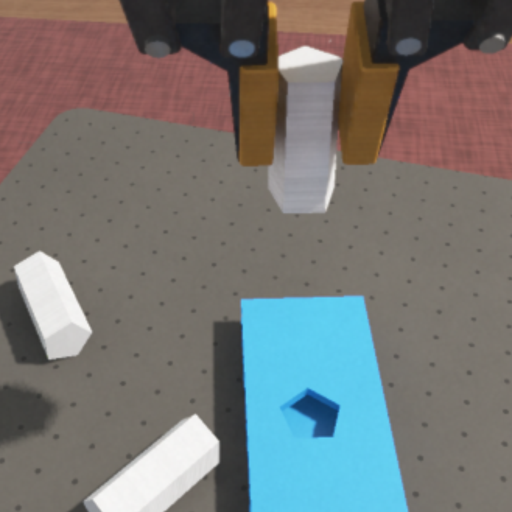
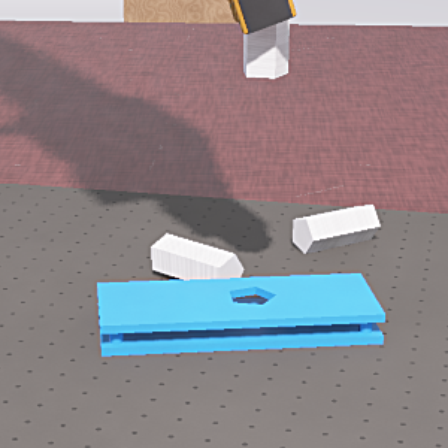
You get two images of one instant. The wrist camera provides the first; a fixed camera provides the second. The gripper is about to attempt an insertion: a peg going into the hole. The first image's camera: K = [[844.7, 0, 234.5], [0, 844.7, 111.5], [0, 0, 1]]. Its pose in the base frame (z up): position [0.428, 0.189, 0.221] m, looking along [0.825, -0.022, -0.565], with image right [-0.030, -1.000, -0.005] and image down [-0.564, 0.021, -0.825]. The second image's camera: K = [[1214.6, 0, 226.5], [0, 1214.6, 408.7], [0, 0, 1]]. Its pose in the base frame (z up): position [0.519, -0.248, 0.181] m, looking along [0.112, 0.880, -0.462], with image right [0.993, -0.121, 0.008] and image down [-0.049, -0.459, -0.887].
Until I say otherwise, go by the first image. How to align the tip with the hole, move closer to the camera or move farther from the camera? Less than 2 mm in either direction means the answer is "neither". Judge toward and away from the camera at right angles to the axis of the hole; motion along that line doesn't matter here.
closer
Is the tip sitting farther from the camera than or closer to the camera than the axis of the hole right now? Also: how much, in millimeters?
farther, 3 mm
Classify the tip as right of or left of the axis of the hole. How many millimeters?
left, 6 mm
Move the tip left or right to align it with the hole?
right
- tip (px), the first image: (301,194)
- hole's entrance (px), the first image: (311,414)
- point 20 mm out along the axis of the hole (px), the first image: (314,369)
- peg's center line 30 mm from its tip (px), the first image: (307,88)
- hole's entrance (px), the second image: (251,295)
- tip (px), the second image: (264,73)
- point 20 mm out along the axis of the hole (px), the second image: (252,244)
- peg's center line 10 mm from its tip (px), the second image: (264,43)
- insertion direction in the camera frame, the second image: [-0.01, 0.89, 0.46]
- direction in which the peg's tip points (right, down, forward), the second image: [-0.01, 0.89, 0.46]
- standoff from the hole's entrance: 80 mm
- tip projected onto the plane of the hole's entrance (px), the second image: (259,289)
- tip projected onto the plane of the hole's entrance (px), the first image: (290,404)
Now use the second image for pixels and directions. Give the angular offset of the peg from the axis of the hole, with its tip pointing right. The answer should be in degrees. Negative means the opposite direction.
0.0
